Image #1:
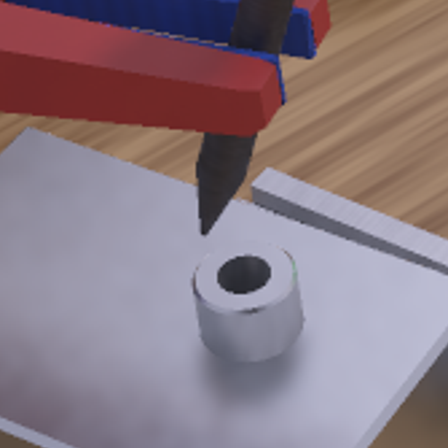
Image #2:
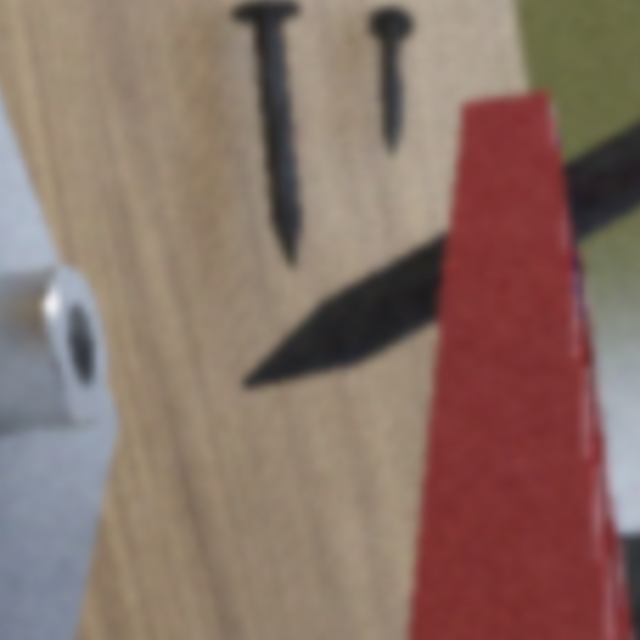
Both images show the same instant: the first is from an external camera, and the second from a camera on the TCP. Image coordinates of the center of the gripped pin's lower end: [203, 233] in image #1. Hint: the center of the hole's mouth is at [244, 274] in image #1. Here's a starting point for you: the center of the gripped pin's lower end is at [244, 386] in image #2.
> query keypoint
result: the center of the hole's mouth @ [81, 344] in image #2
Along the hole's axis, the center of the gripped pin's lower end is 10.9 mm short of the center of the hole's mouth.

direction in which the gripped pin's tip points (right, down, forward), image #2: [-0.87, 0.49, -0.02]
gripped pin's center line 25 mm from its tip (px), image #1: [256, 40]
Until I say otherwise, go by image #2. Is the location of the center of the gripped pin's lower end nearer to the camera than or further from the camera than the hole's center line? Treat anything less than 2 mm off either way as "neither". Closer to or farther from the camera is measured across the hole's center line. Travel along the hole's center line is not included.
further
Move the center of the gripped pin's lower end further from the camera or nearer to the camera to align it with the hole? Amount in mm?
nearer, 3.4 mm
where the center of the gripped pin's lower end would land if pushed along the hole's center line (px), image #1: [215, 306]
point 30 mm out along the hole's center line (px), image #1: [212, 67]
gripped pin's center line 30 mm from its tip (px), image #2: [601, 185]
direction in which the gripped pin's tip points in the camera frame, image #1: [-0.25, 0.86, 0.44]
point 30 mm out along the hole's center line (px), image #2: [486, 289]
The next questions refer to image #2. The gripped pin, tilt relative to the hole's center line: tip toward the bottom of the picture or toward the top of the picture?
down
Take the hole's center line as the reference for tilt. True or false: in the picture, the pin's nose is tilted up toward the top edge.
False
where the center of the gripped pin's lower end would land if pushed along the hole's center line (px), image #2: [104, 403]
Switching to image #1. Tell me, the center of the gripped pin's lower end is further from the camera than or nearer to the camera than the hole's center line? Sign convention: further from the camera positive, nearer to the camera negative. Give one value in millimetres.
-4.3
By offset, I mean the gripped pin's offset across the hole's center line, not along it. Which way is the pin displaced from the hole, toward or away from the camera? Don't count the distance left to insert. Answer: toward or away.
toward
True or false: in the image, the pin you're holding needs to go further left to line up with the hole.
False
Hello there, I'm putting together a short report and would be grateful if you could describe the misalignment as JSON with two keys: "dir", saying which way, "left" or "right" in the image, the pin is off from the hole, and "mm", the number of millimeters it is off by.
{"dir": "left", "mm": 3.7}
